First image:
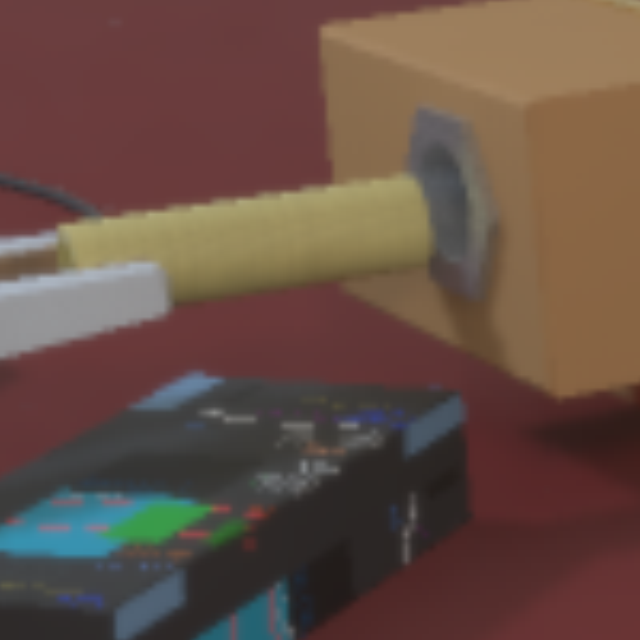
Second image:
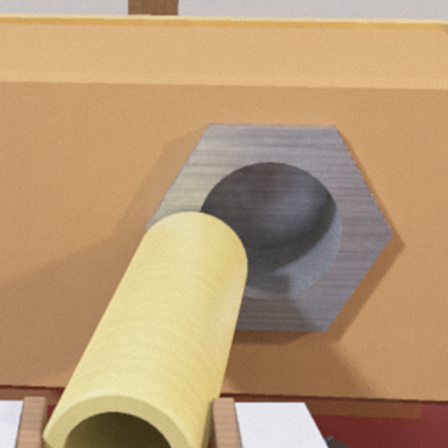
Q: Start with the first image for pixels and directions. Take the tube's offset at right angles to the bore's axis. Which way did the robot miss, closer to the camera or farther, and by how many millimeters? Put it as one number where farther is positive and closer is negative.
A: +11.2 mm
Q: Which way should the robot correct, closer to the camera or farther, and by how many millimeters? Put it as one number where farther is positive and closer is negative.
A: -11.2 mm
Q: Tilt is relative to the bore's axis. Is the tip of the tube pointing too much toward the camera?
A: Yes
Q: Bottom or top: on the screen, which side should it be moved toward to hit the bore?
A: top
